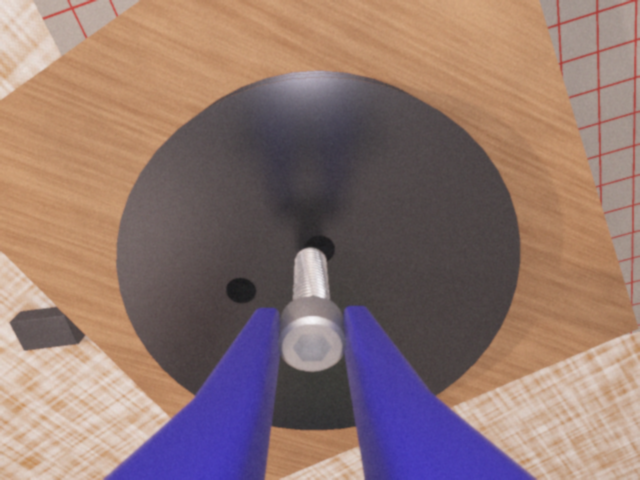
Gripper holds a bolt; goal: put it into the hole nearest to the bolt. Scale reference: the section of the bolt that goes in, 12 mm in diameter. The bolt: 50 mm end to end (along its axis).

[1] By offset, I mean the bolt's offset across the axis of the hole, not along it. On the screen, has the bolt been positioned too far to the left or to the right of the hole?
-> It has been positioned too far to the left.
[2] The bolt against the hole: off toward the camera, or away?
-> away
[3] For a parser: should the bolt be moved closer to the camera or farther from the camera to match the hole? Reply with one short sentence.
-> It should be moved closer to the camera.
